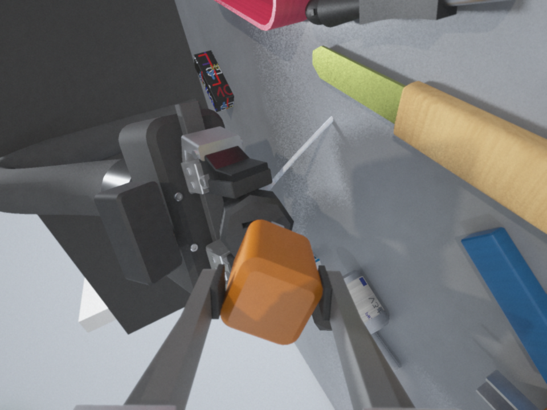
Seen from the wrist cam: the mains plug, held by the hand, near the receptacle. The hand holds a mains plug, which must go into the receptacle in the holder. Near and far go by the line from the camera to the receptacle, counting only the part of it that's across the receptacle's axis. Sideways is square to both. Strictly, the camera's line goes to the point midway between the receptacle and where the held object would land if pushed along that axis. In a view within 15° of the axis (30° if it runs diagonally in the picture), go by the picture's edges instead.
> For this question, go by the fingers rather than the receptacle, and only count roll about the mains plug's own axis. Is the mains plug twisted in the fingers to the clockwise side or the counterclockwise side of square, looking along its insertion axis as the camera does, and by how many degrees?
the clockwise side, 22.4 degrees
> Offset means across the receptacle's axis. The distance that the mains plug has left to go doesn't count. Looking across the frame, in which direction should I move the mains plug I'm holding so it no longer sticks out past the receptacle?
To the left.
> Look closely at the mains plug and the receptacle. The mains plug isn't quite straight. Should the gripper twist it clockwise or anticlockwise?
anticlockwise
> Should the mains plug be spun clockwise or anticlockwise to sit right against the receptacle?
anticlockwise
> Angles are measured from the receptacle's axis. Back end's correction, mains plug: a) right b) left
a
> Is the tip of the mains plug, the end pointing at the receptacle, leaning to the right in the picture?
Yes
